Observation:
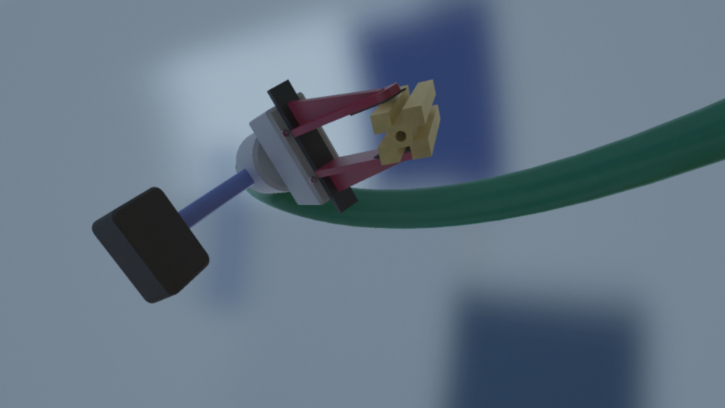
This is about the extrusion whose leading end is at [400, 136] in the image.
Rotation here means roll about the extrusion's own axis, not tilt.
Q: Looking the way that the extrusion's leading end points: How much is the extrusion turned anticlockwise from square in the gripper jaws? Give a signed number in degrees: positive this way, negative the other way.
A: 16
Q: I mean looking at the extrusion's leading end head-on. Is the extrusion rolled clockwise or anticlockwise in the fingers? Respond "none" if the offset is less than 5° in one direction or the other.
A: Clockwise
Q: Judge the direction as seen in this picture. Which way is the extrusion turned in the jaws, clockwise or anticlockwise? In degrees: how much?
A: Clockwise, 16°
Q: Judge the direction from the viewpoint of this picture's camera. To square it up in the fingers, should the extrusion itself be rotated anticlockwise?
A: Yes
